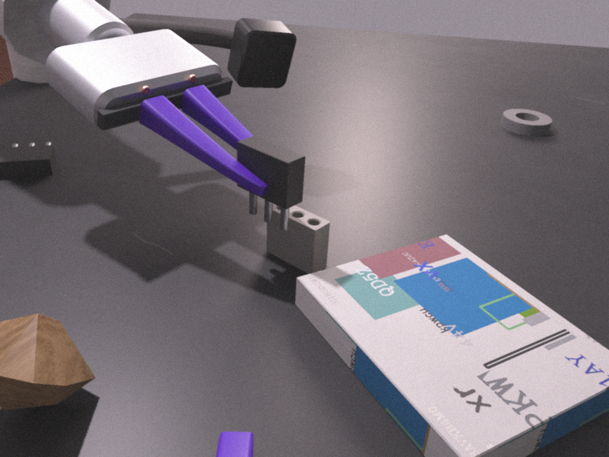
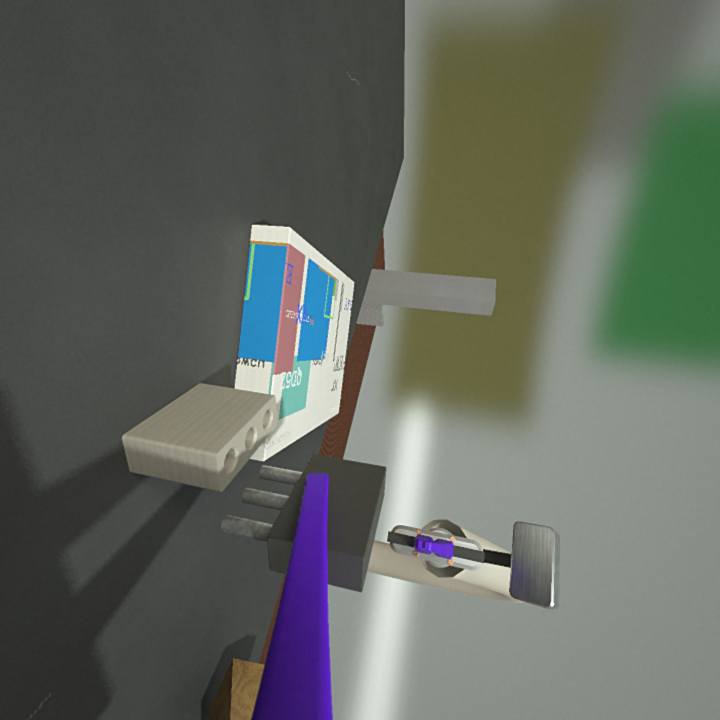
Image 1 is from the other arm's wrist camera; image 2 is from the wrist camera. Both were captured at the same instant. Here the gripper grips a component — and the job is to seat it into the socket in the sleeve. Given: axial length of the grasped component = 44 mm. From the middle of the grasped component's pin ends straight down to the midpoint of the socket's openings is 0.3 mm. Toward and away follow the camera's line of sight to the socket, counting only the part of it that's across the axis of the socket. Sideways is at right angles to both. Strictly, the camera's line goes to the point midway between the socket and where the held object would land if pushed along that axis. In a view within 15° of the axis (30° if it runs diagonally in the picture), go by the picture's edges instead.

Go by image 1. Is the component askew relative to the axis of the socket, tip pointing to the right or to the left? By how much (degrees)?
1° left
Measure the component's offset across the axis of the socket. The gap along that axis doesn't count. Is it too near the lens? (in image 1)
Yes
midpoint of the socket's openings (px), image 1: (298, 214)
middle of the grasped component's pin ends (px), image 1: (268, 220)
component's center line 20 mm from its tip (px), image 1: (269, 188)
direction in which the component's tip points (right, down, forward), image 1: [-0.06, 0.86, 0.51]
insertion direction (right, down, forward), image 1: [-0.05, 0.86, 0.51]
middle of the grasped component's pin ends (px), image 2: (245, 495)
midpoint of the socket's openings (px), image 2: (251, 437)
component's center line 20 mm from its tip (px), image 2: (303, 506)
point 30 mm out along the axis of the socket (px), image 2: (339, 454)
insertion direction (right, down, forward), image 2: [-0.97, -0.13, 0.19]
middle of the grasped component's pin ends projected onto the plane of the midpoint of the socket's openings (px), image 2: (244, 495)
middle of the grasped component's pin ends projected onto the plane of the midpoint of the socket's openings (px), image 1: (268, 220)
